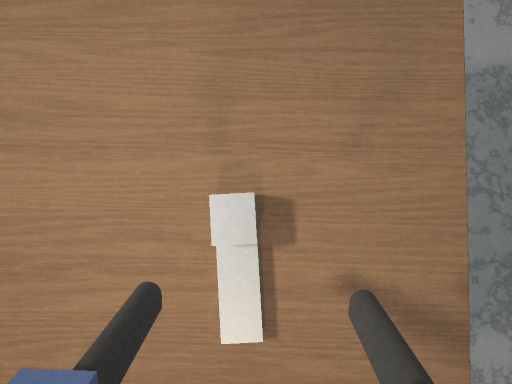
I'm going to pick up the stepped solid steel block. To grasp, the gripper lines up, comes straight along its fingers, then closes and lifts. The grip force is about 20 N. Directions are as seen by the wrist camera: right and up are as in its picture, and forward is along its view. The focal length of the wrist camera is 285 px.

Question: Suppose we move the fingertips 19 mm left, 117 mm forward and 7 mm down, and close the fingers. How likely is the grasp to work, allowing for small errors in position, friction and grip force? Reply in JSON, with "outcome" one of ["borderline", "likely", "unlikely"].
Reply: {"outcome": "likely"}

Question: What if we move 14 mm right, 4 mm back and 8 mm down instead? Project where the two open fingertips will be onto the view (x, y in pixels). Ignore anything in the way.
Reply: (189, 318) and (381, 326)
